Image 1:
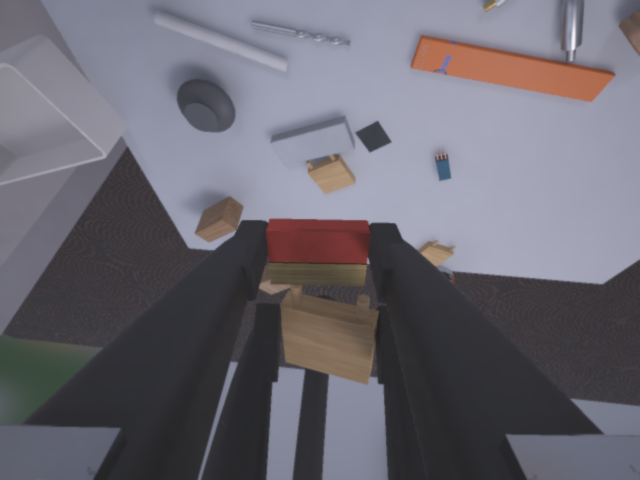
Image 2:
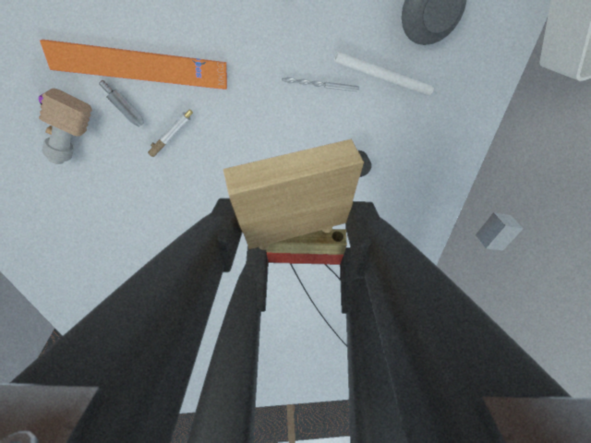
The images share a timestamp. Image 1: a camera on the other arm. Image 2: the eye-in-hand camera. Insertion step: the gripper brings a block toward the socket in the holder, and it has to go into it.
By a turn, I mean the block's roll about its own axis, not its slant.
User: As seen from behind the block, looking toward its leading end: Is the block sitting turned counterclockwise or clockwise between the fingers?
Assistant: counterclockwise
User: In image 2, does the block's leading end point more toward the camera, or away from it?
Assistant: away
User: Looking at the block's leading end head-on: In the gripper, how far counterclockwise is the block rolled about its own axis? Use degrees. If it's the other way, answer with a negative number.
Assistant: -17
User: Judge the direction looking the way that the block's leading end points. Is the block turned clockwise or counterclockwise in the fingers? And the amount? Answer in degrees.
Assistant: counterclockwise, 17 deg
